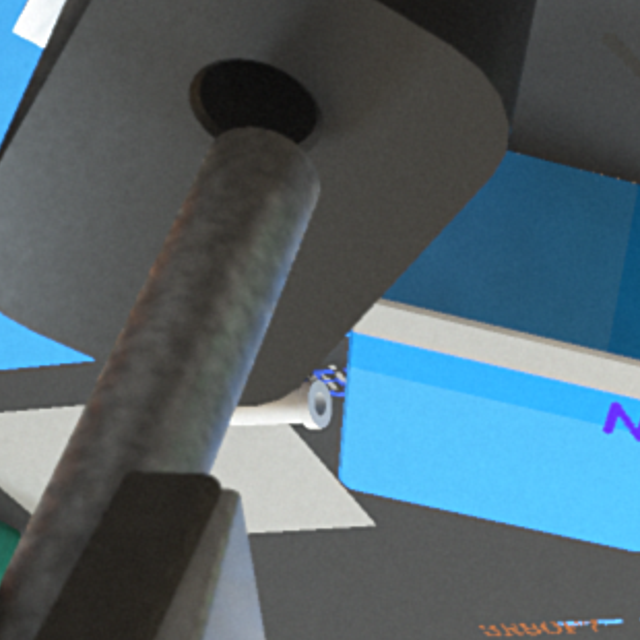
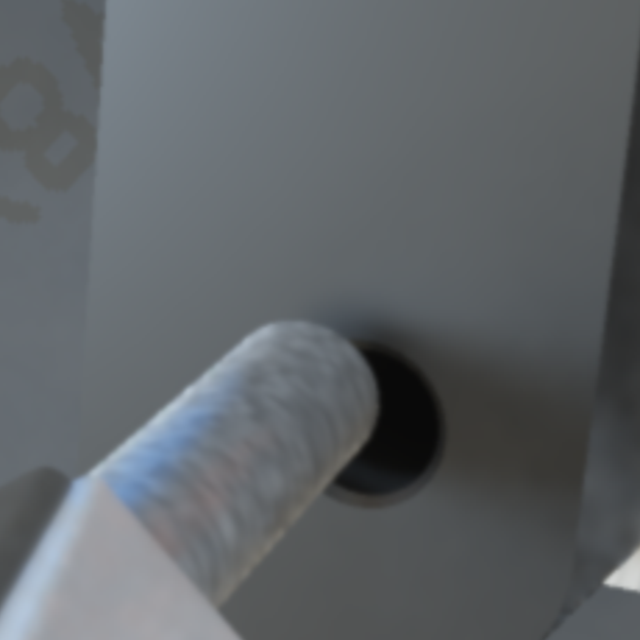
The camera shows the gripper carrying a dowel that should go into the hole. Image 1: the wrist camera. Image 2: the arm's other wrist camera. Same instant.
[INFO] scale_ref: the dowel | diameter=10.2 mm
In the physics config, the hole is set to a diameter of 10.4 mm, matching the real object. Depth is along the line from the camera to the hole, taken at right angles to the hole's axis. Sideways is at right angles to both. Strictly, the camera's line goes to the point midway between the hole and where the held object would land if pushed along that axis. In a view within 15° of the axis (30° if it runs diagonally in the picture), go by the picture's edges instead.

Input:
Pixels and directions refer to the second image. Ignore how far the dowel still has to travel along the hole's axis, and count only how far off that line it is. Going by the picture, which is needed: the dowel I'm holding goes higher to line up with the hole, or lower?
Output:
lower

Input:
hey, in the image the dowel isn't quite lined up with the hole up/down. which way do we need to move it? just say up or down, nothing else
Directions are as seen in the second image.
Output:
down

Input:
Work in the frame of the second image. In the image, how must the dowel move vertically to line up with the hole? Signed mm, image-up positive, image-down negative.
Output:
-4 mm

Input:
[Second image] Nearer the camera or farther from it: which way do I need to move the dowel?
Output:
Nearer the camera.

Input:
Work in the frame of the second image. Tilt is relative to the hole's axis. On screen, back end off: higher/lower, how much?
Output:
Lower, 8°

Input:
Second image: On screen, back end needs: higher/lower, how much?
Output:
Higher, 8°
